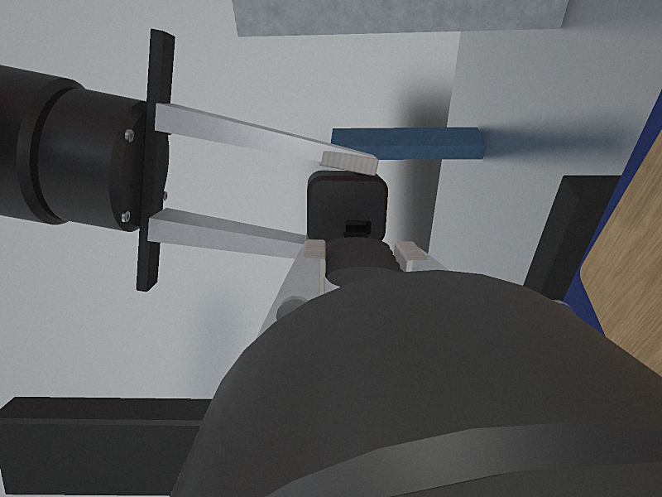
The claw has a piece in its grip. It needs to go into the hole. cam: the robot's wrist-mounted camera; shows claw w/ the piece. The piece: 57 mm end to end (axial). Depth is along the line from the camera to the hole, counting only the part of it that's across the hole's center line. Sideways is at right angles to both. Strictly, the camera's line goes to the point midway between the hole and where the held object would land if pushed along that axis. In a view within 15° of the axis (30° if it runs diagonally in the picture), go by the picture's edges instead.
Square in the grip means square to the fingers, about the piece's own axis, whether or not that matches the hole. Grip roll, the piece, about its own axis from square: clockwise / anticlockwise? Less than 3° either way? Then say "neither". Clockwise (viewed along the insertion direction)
neither
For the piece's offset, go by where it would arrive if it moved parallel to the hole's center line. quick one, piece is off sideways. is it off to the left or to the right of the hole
to the left
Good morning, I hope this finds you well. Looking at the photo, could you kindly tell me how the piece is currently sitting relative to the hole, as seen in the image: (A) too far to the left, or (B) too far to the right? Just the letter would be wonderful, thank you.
A
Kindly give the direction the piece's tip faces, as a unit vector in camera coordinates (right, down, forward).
[-0.01, -0.26, 0.97]
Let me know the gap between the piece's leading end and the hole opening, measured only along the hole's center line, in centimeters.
0.6
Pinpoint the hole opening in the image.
(358, 228)
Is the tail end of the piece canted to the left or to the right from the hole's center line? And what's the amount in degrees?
1° left
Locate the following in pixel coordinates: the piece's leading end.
(354, 237)
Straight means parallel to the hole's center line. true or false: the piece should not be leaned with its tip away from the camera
true
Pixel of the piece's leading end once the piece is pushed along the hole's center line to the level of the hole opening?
(352, 233)
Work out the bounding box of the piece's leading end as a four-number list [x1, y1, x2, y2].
[343, 232, 365, 242]
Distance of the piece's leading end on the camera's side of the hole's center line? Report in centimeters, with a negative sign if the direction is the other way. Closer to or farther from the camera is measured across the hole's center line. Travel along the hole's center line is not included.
-0.1
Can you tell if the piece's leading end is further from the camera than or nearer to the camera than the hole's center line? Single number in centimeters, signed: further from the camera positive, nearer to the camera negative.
0.1
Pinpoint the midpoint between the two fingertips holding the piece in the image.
(359, 259)
